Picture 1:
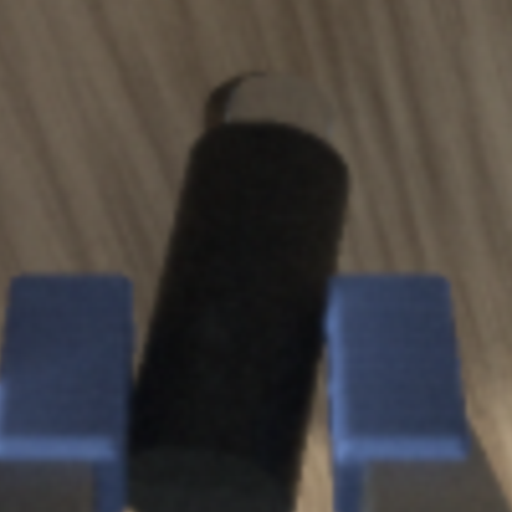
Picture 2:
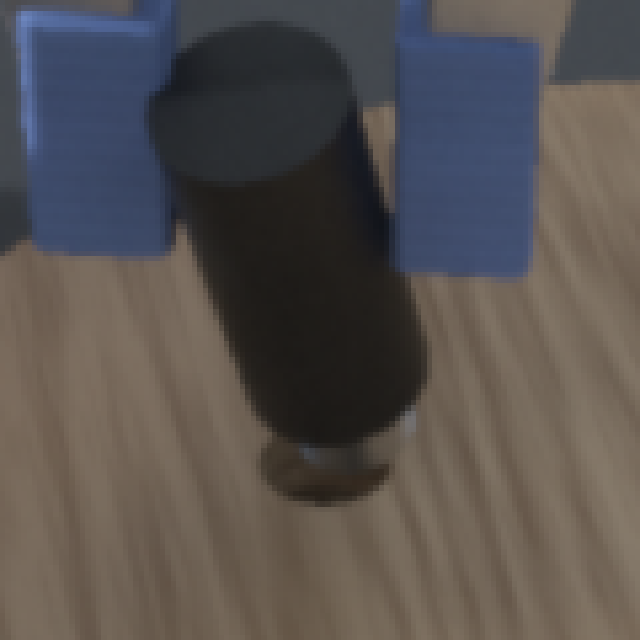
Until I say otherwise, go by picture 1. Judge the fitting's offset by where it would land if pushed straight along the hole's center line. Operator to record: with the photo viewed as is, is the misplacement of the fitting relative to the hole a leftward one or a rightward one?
Rightward
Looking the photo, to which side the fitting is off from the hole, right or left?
Right
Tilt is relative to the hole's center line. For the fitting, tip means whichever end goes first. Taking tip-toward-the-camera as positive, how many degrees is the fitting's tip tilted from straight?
16.0 degrees
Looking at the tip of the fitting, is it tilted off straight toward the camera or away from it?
Toward
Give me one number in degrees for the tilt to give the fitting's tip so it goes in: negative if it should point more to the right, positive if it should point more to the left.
+10.3°
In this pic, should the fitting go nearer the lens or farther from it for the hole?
Farther
